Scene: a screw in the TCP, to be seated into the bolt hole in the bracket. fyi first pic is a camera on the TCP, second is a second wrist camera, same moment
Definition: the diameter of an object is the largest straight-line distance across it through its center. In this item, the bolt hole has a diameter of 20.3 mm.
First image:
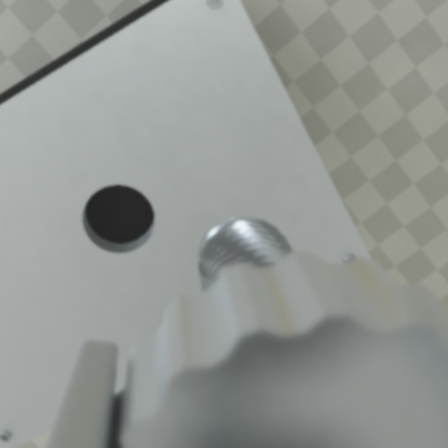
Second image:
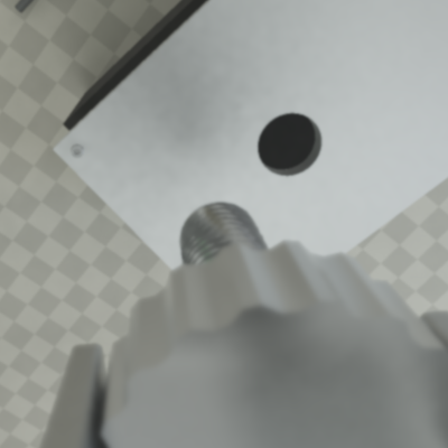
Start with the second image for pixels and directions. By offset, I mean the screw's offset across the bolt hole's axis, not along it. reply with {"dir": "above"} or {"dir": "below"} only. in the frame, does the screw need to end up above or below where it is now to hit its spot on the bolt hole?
{"dir": "above"}

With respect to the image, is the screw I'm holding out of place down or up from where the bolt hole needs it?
down

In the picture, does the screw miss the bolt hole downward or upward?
It misses downward in the picture.

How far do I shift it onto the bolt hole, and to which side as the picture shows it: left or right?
27.1 mm to the right

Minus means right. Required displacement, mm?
-27.1 mm

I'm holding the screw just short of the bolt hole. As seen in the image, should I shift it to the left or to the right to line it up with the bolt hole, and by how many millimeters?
To the right, 27.1 mm
